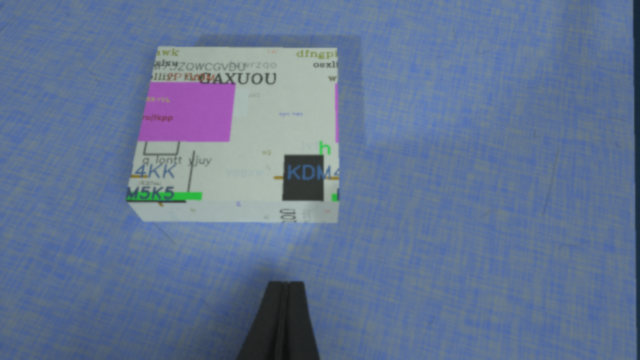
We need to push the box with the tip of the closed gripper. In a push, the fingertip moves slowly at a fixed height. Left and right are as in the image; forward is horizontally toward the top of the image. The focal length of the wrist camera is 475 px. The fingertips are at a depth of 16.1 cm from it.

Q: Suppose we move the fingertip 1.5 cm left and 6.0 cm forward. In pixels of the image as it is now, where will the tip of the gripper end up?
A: (252, 154)

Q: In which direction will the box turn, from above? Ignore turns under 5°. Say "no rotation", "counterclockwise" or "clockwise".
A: no rotation

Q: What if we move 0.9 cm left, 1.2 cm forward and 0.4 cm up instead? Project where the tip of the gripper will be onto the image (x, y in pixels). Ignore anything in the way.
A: (261, 268)
